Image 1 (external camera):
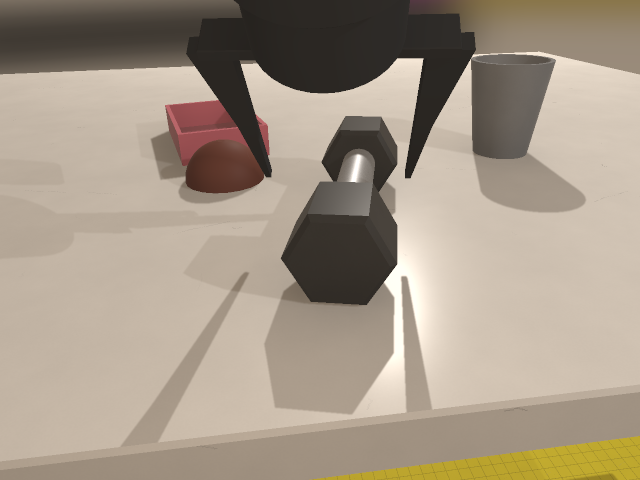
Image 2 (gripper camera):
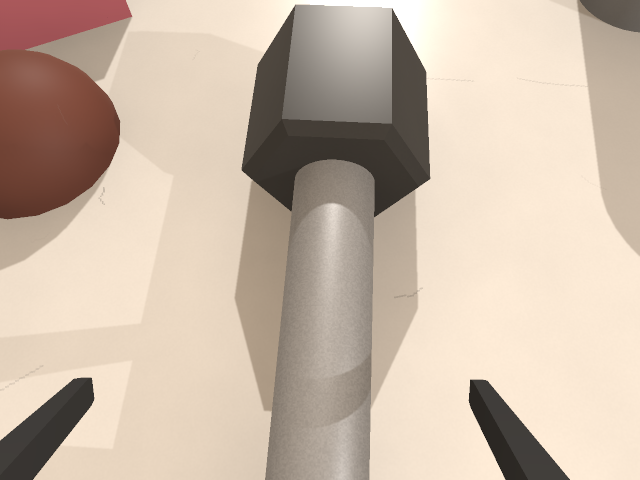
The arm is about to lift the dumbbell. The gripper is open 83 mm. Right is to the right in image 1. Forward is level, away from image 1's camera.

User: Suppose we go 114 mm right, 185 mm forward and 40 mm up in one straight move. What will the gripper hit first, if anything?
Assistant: The cup
